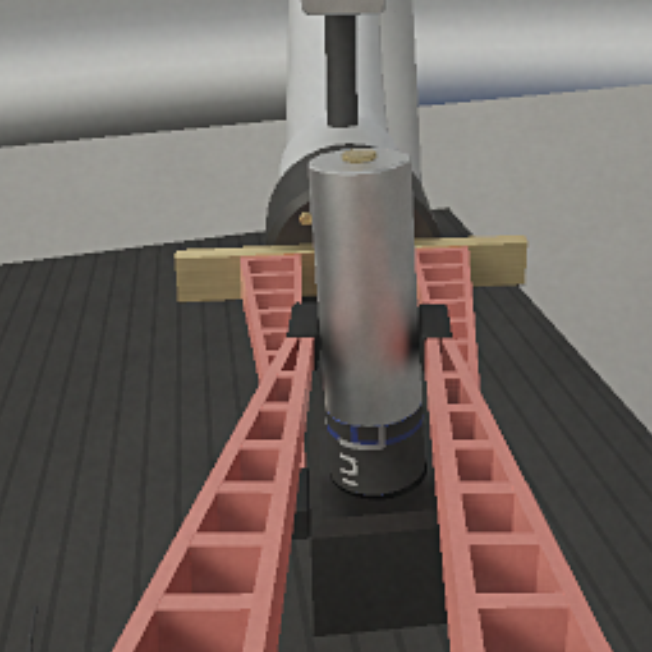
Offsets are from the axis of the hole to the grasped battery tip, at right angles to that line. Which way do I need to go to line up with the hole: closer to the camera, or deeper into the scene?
Deeper into the scene.
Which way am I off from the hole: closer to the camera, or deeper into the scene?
Closer to the camera.
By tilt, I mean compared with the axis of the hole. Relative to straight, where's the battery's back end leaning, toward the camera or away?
It's leaning away from the camera.
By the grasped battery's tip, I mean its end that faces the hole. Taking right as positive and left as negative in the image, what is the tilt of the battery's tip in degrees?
3°
